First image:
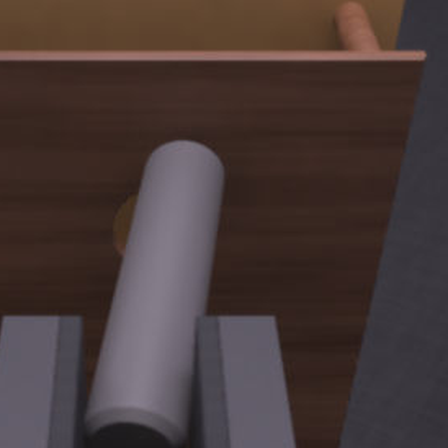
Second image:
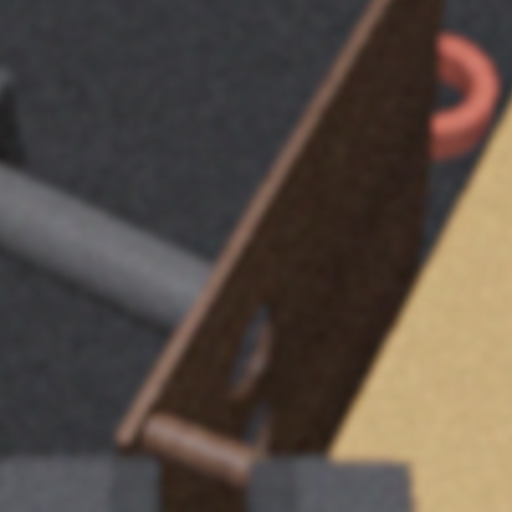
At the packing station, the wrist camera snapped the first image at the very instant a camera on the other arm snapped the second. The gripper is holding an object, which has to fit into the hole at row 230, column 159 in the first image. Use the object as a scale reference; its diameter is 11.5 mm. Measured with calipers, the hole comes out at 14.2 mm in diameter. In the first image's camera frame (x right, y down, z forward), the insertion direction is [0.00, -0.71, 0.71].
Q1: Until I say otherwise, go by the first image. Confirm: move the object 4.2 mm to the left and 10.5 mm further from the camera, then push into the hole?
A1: Not yet. Swing the object's tail end 8 deg to the right and 3 deg nearer to the camera, pivoting on its tip. Then make that move, and slide it straight in.
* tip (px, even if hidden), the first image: (185, 171)
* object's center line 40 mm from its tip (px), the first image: (147, 369)
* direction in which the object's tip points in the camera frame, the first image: [0.14, -0.74, 0.66]
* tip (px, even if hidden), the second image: (224, 318)
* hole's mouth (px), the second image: (242, 345)
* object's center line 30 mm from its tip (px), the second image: (45, 231)
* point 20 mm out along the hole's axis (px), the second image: (115, 297)
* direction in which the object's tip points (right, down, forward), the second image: [0.83, 0.47, -0.32]
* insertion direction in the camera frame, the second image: [0.90, 0.38, -0.22]
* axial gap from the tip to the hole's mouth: 0.9 mm
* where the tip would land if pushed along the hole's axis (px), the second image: (230, 320)
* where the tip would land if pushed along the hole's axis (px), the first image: (185, 168)
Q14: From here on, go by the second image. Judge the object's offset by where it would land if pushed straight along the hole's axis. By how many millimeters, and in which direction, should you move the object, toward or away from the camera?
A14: 11.0 mm away from the camera
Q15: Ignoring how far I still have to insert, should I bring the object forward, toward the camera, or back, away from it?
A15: I should bring it back.
